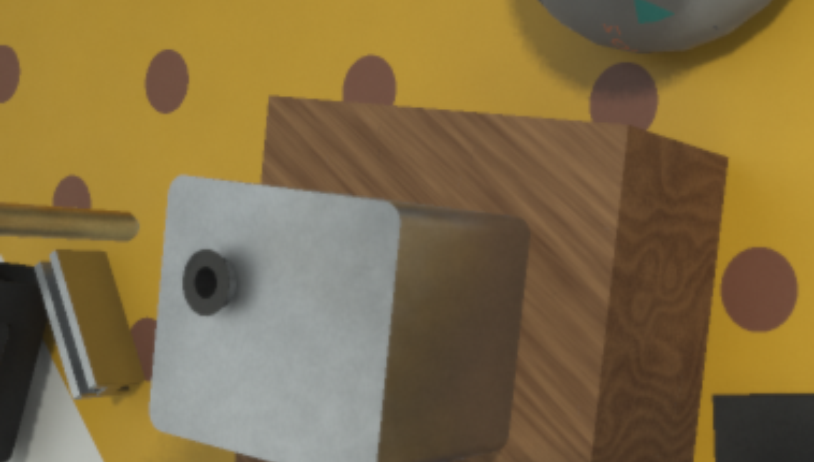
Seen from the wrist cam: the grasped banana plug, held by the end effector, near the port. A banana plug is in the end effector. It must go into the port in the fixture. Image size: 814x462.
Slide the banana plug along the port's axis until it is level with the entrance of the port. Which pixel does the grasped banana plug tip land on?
(203, 231)
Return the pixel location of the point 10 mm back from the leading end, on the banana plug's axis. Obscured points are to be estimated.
(24, 220)
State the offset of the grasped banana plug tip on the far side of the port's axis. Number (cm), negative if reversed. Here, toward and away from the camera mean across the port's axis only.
0.09
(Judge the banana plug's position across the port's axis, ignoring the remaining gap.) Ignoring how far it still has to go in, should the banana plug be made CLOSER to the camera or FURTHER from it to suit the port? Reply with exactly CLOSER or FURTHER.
CLOSER
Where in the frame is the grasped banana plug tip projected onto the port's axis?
(135, 282)
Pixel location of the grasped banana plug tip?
(132, 227)
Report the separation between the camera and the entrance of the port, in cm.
14.6 cm
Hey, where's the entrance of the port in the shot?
(206, 282)
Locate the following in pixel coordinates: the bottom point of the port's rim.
(205, 298)
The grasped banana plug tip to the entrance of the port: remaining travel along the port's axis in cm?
0.78 cm
